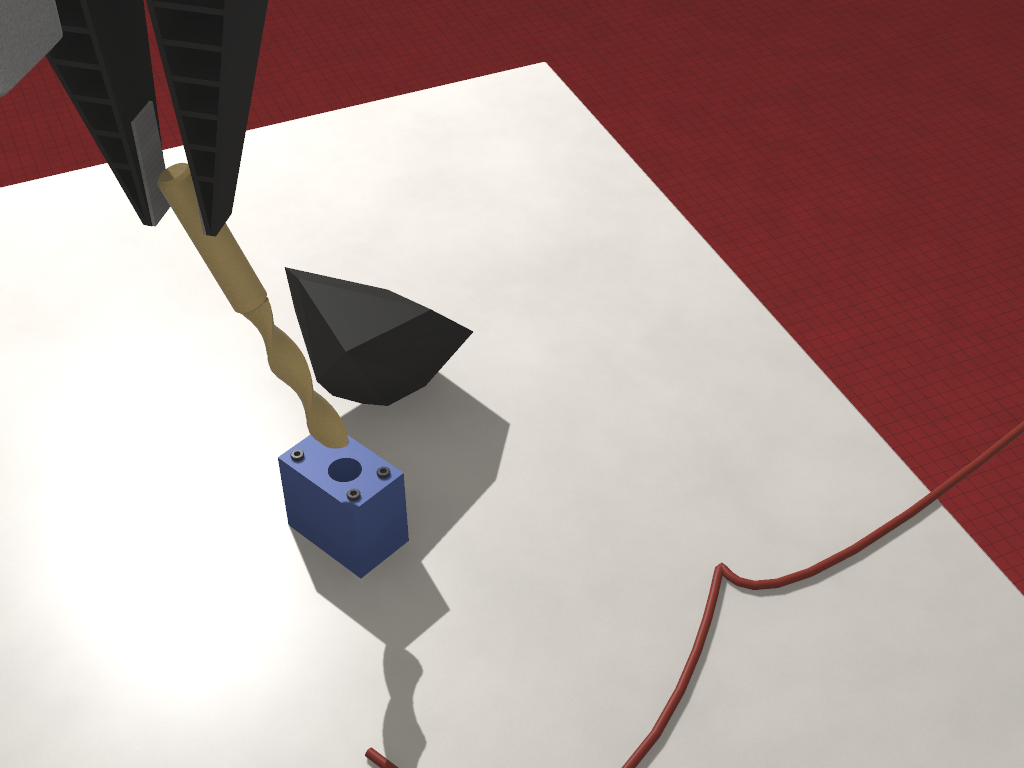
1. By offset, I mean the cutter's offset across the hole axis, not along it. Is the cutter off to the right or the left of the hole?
It's off to the left.

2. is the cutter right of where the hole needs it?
no

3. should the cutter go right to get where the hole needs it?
yes

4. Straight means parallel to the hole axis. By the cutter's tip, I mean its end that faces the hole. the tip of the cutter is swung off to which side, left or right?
right

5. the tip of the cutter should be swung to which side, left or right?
left

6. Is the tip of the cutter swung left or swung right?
It's swung right.

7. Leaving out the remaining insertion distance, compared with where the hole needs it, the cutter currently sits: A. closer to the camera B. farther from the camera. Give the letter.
A

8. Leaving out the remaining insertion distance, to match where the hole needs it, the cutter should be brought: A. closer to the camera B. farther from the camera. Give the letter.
B

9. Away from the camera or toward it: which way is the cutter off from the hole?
toward

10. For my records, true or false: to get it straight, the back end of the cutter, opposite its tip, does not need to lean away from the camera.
True

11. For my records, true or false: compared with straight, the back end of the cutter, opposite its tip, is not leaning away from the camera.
False

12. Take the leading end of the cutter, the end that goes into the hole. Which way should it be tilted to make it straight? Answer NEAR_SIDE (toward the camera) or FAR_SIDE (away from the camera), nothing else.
FAR_SIDE
